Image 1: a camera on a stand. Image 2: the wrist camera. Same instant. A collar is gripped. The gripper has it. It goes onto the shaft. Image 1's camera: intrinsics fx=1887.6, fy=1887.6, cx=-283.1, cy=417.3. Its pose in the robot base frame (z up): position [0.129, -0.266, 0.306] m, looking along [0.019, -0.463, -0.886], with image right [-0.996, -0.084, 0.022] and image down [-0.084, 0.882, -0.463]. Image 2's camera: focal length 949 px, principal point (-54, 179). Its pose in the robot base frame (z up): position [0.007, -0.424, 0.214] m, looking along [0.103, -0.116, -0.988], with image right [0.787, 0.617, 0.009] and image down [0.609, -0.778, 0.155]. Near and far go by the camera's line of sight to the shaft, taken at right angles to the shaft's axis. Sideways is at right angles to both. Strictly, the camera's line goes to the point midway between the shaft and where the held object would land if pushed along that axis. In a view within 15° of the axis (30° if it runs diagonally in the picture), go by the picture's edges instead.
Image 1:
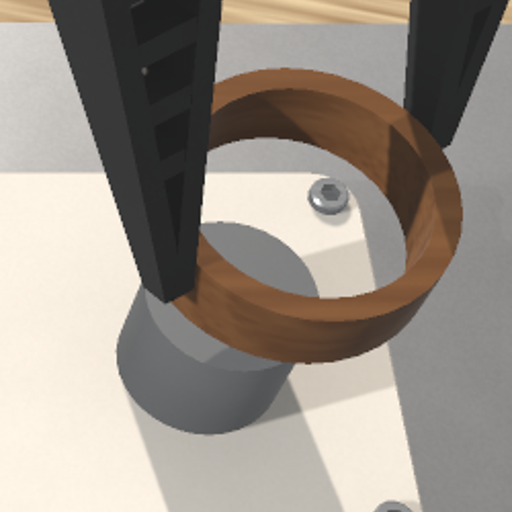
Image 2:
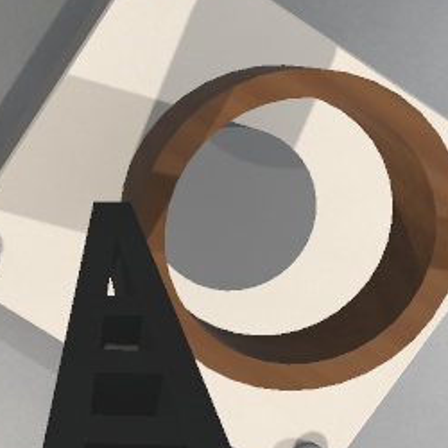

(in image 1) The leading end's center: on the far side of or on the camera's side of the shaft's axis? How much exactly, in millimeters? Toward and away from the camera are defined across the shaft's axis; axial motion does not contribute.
0.3 mm to the camera's side
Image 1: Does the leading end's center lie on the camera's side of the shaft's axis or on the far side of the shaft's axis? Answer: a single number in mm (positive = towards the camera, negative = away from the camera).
+0.3
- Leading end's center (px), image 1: (284, 237)
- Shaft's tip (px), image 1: (232, 294)
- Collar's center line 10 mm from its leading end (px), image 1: (305, 196)
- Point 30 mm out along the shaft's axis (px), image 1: (291, 177)
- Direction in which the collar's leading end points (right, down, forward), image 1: [-0.02, 0.46, 0.89]
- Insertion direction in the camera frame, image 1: [-0.02, 0.46, 0.89]
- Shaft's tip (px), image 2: (233, 209)
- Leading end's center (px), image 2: (268, 215)
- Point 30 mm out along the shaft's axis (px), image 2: (308, 255)
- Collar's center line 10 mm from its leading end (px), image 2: (296, 231)
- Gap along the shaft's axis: 18.1 mm
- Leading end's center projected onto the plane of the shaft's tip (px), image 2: (228, 193)
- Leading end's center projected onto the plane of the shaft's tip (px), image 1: (248, 304)
